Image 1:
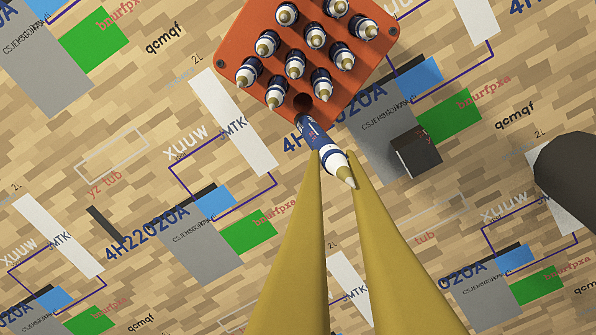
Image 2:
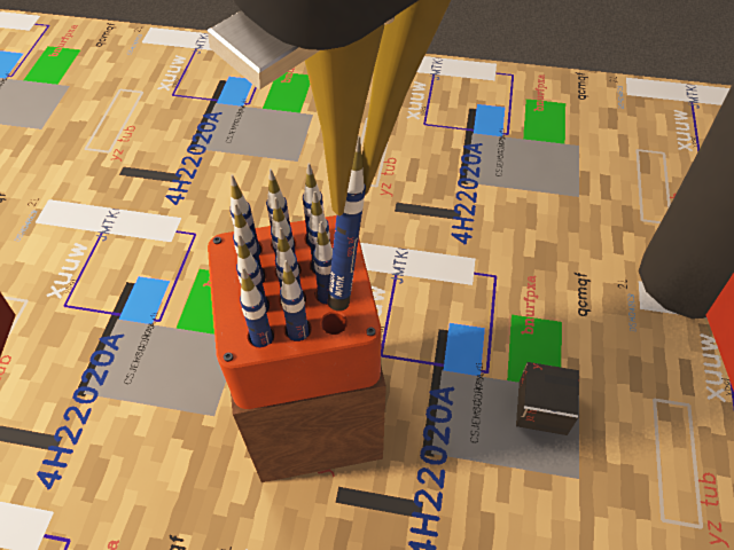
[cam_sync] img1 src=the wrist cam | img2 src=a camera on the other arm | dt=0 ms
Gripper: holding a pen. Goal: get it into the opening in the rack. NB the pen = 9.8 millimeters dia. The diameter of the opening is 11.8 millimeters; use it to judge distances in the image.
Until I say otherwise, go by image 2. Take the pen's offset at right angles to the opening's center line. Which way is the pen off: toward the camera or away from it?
Toward the camera, 3.3 mm.
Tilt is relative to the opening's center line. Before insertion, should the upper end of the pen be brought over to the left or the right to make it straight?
left
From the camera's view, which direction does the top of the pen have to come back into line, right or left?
Left
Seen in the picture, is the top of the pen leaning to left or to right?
right
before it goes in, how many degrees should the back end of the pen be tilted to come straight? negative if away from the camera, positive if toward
+8°
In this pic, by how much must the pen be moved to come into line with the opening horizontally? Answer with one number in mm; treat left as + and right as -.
+2.7 mm
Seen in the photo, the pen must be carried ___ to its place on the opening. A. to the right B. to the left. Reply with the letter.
B
